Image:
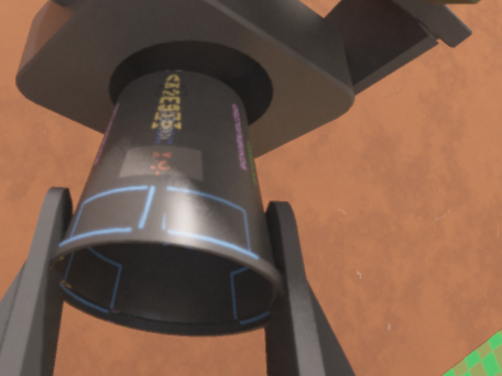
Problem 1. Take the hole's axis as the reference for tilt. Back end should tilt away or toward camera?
away
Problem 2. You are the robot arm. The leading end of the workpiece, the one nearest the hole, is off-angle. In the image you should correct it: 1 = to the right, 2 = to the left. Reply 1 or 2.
2
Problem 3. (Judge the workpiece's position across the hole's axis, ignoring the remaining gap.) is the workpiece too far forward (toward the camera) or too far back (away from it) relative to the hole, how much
too far back, 5.1 mm
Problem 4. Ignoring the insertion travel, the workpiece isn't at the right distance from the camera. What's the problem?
It's too far from the camera.
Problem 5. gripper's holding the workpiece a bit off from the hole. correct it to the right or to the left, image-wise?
to the right
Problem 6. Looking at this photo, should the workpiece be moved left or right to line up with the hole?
It should be moved right.
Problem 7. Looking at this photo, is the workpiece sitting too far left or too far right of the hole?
It's sitting too far left.
